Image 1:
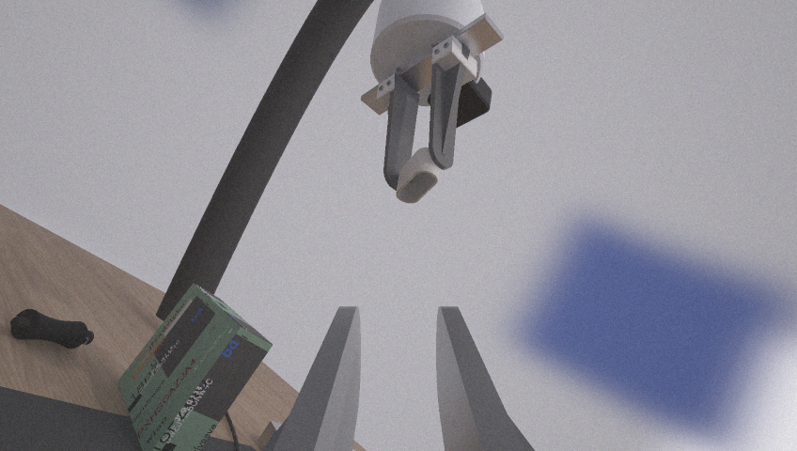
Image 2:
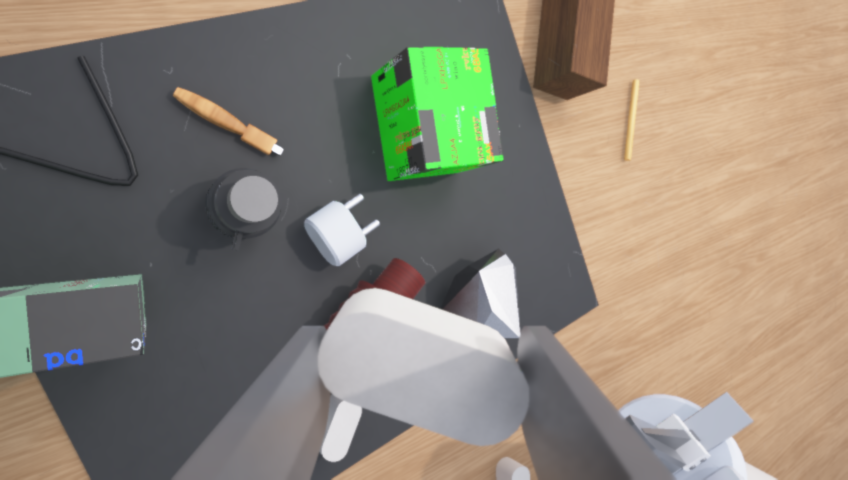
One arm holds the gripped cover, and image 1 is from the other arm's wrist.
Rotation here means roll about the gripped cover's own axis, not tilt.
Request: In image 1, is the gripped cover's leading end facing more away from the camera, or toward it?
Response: Toward
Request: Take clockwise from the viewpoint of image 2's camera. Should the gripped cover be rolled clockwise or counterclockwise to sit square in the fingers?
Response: Counterclockwise
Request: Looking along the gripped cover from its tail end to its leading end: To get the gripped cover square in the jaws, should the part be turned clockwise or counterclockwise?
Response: Counterclockwise
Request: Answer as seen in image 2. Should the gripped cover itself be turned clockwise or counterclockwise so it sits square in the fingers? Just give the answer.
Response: Counterclockwise
